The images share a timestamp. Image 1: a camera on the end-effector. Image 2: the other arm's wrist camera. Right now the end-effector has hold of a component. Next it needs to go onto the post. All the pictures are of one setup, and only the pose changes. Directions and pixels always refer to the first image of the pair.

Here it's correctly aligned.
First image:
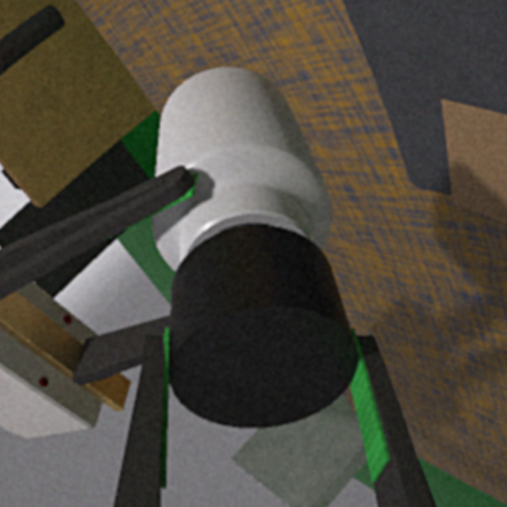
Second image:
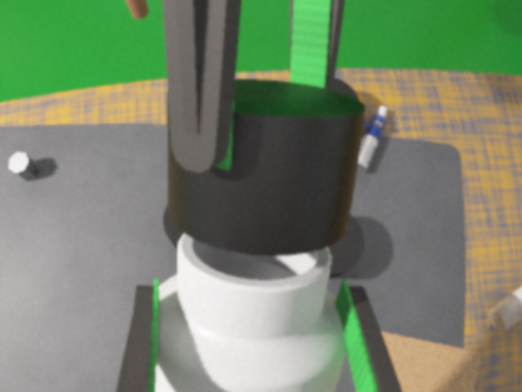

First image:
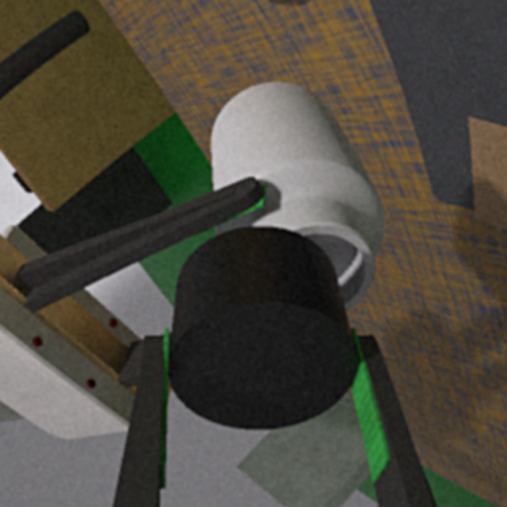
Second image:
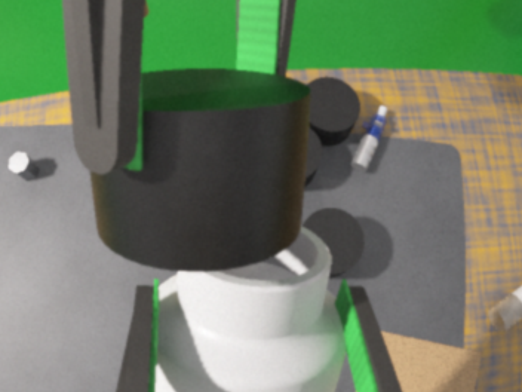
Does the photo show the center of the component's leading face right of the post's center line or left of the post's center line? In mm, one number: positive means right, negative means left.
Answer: -17.6
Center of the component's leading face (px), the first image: (257, 294)
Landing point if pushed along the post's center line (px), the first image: (253, 263)

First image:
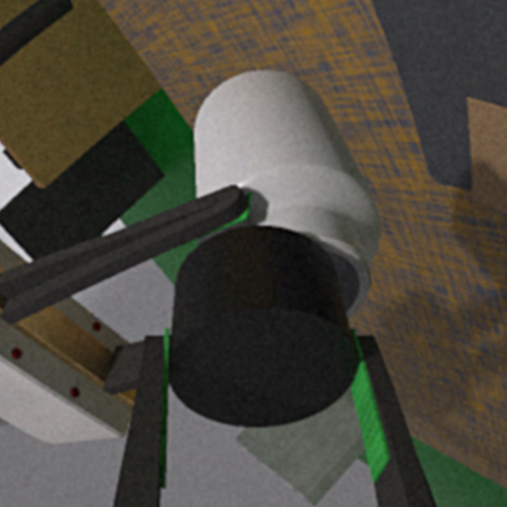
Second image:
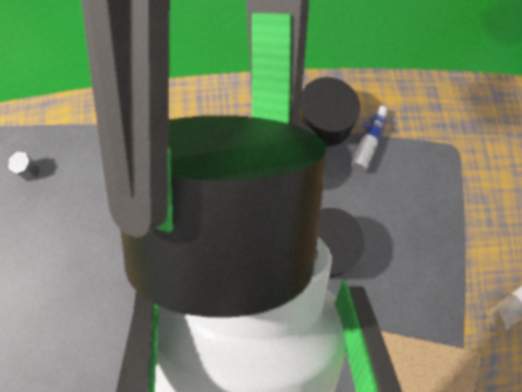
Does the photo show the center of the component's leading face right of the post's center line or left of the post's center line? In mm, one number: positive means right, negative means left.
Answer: -13.3
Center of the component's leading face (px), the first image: (256, 291)
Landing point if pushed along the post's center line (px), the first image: (256, 288)
